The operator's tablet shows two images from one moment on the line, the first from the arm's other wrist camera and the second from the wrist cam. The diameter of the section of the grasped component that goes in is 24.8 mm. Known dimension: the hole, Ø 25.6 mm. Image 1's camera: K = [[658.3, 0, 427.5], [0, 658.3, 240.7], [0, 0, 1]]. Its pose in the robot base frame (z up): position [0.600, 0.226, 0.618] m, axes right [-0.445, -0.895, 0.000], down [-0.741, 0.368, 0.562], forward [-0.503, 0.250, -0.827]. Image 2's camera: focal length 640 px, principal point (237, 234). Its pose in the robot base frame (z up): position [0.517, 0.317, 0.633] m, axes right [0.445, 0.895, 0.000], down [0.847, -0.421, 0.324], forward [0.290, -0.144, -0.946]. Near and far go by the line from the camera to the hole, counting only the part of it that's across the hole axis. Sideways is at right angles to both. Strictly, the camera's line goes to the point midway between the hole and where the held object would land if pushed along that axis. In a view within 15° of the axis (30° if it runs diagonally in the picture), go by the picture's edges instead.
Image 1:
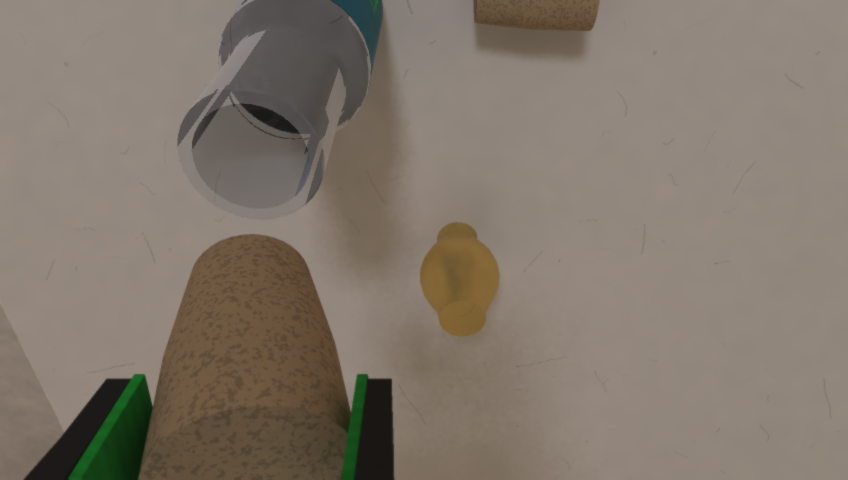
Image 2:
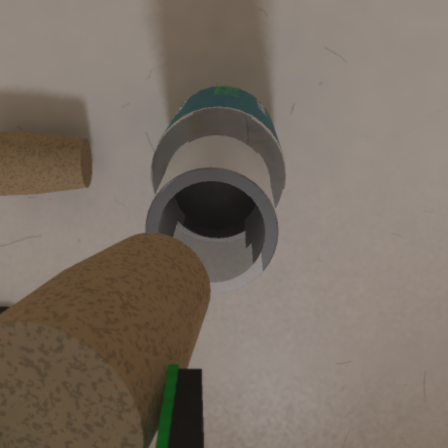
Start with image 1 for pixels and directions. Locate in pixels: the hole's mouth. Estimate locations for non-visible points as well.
(251, 158)
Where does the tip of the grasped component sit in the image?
(251, 283)
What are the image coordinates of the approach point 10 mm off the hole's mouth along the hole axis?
(240, 180)
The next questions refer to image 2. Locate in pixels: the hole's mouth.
(211, 233)
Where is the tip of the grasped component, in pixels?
(156, 285)
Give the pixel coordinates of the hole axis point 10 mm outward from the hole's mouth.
(210, 247)
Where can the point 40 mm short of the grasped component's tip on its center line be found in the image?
(43, 416)
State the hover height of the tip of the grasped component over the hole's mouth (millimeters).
40 mm
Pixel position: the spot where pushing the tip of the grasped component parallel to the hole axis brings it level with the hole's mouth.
(176, 218)
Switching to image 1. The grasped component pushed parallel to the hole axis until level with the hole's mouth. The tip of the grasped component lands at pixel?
(291, 173)
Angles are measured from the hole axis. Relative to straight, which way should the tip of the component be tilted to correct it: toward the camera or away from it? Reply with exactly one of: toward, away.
toward
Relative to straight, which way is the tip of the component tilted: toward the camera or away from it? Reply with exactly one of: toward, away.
away
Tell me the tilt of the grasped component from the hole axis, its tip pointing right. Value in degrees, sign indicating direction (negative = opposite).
-11.5
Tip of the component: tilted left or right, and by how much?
Left by 11.5°
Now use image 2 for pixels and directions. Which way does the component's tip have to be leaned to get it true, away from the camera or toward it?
Away
